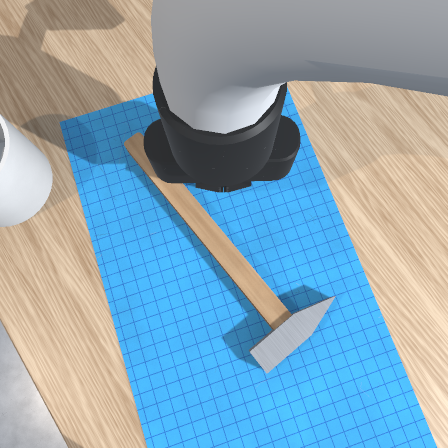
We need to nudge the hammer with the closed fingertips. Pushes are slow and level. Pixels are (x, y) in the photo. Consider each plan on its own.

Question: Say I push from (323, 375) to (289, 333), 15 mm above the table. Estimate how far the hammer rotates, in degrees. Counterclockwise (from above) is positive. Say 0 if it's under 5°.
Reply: 0

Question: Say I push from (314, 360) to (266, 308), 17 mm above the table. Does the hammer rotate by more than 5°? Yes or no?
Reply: No

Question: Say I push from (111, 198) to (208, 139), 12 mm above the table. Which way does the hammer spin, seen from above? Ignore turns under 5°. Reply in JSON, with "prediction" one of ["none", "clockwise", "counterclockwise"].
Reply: {"prediction": "clockwise"}

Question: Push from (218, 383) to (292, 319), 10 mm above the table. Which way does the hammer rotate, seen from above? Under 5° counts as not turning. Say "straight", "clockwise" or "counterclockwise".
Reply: counterclockwise

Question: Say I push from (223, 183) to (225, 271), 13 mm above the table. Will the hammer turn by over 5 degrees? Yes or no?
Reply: Yes

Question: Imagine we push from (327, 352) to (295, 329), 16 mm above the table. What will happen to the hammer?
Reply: It slides along with almost no turn.

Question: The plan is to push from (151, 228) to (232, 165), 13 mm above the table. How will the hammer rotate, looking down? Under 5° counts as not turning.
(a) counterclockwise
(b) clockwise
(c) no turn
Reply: b

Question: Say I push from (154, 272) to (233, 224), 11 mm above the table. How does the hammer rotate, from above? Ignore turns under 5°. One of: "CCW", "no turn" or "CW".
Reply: CW

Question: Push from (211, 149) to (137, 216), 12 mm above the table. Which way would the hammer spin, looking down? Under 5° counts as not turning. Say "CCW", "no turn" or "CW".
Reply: CCW

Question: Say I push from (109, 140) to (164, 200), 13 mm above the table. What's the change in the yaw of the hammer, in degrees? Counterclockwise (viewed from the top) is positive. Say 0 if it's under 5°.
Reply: 0

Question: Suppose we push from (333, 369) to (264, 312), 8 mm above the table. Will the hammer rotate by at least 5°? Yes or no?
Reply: No

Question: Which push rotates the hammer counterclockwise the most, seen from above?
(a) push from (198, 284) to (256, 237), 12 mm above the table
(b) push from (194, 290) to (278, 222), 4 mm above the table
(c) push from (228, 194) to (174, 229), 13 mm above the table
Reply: (c)
